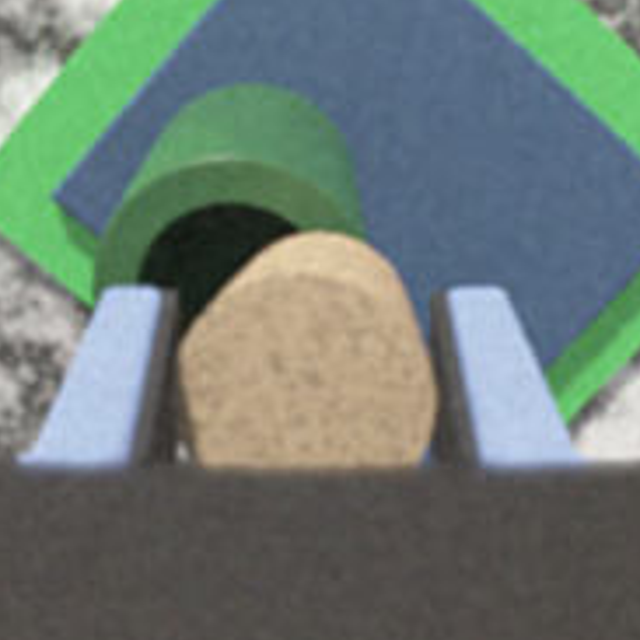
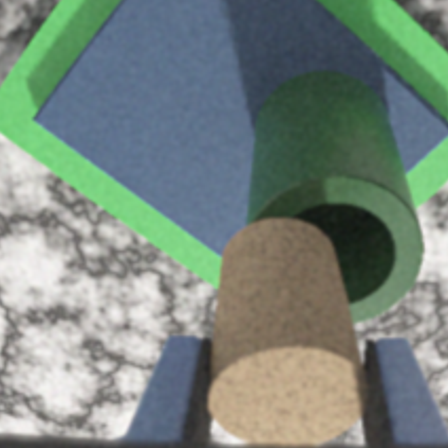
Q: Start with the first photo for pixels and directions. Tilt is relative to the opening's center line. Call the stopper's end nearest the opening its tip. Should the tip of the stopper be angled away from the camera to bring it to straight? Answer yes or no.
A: no
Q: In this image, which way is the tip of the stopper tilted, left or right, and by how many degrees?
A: Right, 4 degrees
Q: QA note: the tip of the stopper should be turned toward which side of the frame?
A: Left
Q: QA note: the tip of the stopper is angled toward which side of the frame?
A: Right
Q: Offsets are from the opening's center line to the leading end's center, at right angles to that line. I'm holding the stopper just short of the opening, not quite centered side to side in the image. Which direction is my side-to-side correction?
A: Leftward.
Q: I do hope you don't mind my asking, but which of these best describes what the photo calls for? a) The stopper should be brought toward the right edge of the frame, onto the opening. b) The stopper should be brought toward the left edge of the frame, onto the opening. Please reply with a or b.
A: b
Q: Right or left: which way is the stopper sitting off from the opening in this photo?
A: right
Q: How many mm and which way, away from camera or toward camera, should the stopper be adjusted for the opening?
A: 0.6 mm toward the camera.
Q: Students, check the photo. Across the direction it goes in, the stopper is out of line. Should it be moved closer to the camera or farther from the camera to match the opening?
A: Closer
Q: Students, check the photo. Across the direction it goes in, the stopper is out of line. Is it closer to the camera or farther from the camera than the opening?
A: Farther
